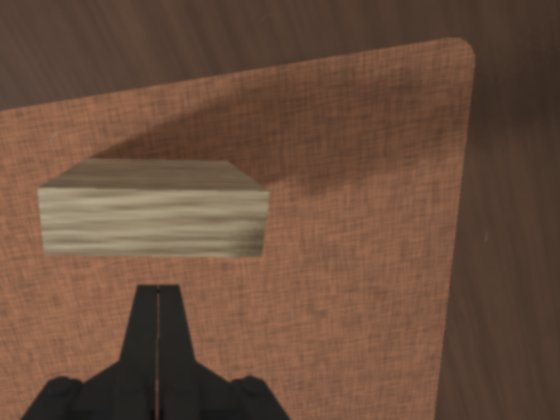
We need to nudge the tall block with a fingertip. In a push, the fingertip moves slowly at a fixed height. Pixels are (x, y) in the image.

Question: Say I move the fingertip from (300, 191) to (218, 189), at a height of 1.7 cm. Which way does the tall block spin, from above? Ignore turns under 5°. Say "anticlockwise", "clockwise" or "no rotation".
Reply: no rotation
